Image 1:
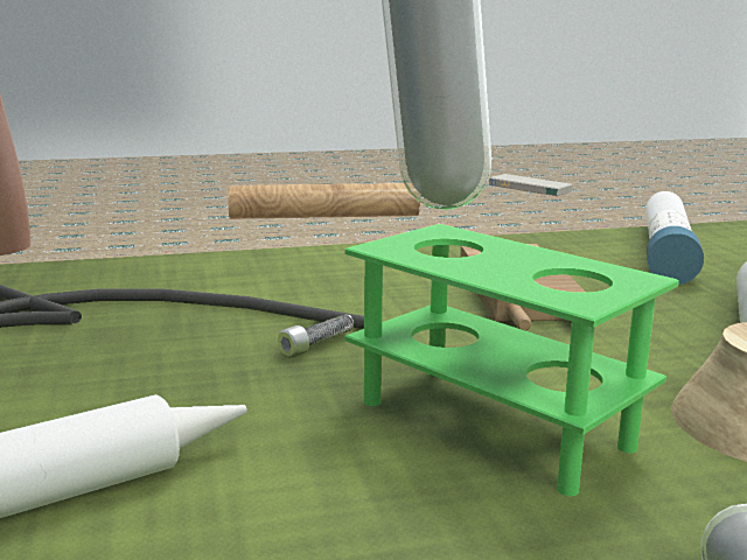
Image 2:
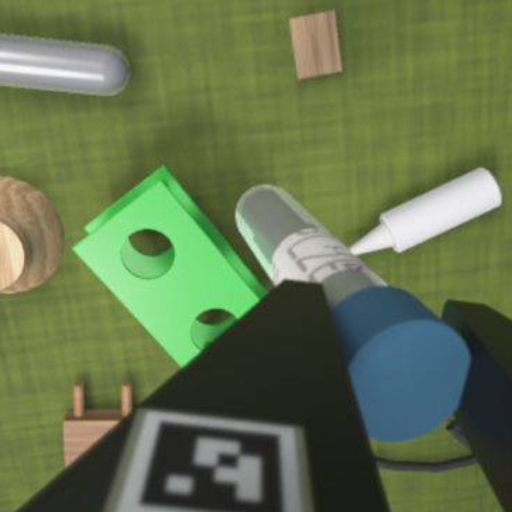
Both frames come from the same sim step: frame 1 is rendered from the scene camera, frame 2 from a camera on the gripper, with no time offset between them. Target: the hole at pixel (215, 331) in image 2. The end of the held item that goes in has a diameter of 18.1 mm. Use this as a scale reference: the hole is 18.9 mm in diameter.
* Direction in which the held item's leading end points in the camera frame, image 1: [0.12, 0.95, 0.31]
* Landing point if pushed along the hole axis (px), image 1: (444, 319)
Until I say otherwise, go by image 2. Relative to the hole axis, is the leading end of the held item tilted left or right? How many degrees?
Left, 7°
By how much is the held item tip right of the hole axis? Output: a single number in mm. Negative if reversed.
22
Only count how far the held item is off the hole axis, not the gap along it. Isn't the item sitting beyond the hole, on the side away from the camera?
No
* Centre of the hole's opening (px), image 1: (448, 247)
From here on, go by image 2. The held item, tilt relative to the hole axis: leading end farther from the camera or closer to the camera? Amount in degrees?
Closer, 2°
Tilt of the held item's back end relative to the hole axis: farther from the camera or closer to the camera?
Farther
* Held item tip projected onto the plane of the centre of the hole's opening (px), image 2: (252, 190)
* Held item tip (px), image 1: (449, 207)
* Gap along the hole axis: 24 mm
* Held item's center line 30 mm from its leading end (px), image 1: (435, 52)
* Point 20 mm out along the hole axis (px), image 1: (451, 174)
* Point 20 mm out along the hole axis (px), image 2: (218, 357)
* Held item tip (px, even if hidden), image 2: (259, 207)
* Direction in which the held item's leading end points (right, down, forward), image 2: [-0.22, -0.32, 0.92]
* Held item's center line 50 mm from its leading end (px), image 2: (307, 264)
